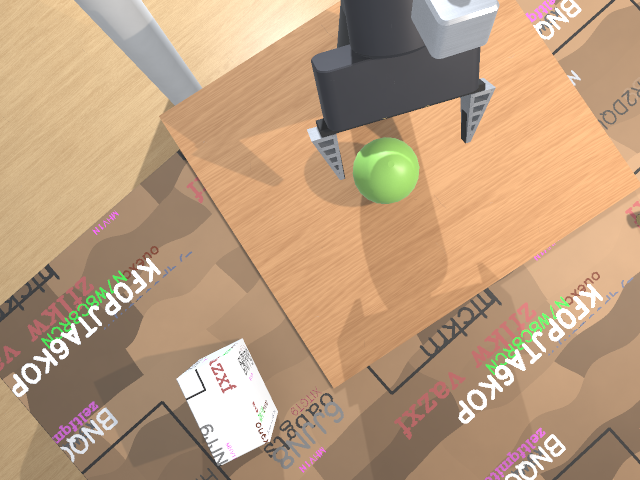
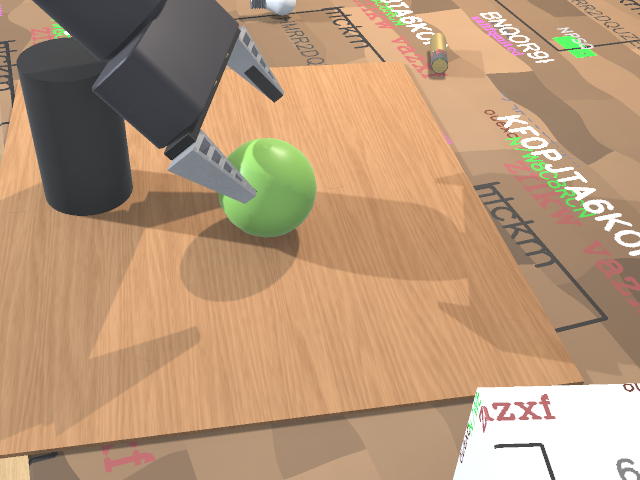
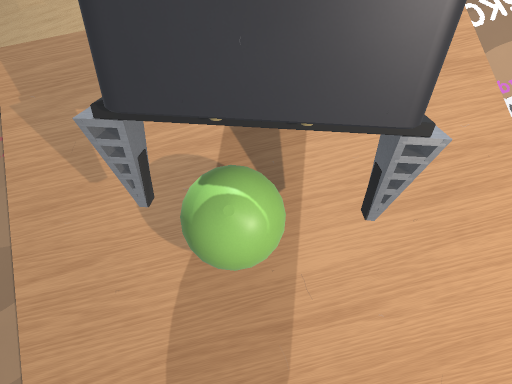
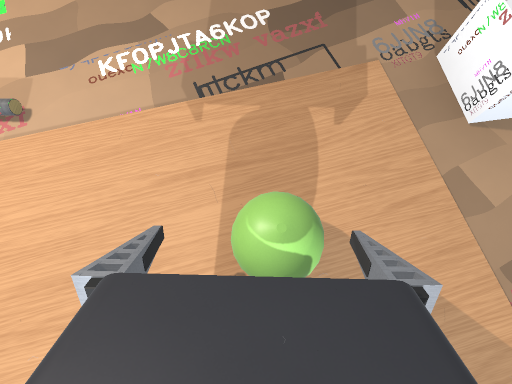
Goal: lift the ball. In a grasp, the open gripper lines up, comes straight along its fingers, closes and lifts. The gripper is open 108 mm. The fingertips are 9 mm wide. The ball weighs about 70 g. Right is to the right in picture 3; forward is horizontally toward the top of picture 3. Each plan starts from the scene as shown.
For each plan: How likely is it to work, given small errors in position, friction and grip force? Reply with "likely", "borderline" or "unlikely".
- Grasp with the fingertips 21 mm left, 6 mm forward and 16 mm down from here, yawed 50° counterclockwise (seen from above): borderline
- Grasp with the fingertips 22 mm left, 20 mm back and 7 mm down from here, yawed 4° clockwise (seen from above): unlikely
